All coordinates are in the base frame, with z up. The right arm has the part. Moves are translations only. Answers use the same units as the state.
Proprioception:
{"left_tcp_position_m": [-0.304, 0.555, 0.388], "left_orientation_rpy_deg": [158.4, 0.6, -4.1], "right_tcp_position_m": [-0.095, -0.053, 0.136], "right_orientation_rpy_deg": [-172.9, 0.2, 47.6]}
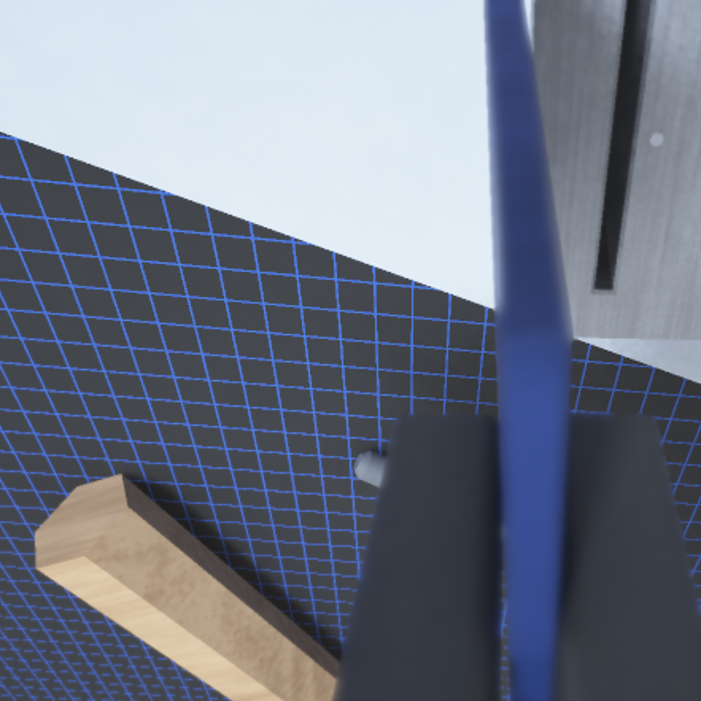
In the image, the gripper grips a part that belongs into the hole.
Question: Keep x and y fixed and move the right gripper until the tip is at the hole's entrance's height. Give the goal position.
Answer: [-0.095, -0.053, 0.130]
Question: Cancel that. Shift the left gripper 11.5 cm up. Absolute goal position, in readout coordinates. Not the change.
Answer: [-0.304, 0.555, 0.503]
